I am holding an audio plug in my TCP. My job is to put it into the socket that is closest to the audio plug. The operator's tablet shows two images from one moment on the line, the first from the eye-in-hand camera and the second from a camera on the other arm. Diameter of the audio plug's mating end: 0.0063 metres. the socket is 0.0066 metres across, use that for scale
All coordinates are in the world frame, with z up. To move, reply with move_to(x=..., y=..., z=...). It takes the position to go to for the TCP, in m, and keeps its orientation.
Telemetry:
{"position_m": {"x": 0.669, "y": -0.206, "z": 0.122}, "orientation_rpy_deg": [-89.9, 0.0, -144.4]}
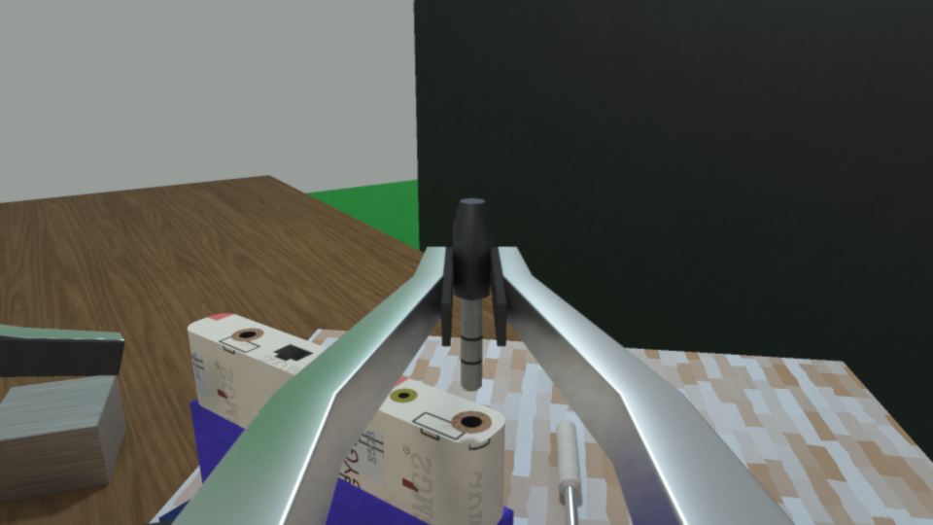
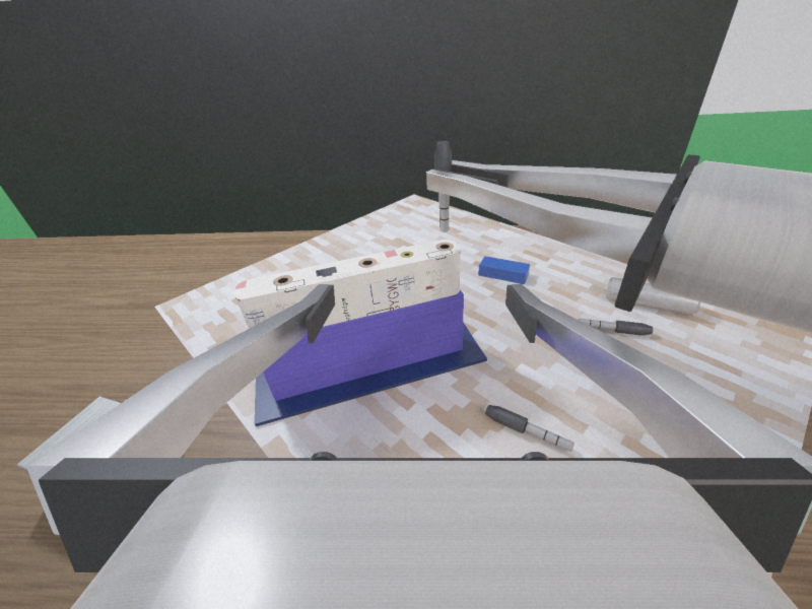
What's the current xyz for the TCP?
{"x": 0.669, "y": -0.206, "z": 0.122}
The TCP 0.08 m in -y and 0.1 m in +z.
move_to(x=0.669, y=-0.286, z=0.222)
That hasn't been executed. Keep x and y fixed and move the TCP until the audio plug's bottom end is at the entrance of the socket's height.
move_to(x=0.669, y=-0.206, z=0.110)
